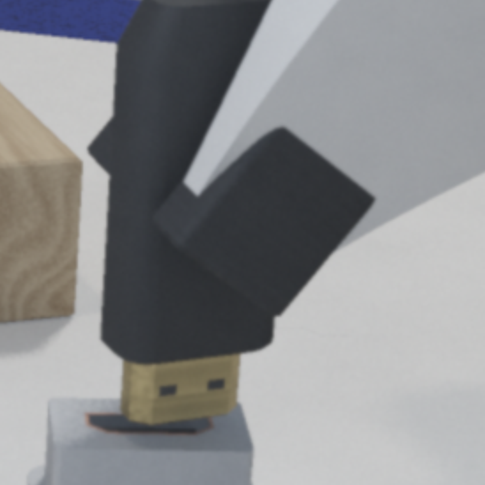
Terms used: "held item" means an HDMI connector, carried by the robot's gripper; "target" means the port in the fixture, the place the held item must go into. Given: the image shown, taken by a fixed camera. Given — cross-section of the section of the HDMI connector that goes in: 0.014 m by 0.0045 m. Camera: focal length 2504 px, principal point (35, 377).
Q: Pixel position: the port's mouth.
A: (149, 424)
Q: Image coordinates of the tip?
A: (181, 412)
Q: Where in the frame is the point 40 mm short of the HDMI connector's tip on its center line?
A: (204, 86)
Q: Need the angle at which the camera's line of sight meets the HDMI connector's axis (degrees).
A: 65°
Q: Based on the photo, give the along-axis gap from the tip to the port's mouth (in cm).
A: 0.15 cm
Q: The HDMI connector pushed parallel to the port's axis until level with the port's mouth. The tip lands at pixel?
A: (180, 424)
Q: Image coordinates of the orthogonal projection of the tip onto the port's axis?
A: (150, 412)
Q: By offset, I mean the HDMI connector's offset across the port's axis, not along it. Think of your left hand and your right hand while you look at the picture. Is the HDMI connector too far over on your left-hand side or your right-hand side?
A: It's too far over on the right-hand side.
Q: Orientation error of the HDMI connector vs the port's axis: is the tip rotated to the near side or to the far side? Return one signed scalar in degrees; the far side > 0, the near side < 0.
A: -1
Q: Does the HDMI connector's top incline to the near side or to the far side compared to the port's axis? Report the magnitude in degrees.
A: Far side, 1°
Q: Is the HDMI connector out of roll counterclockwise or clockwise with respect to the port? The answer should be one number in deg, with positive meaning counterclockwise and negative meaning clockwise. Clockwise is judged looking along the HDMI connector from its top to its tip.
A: 18
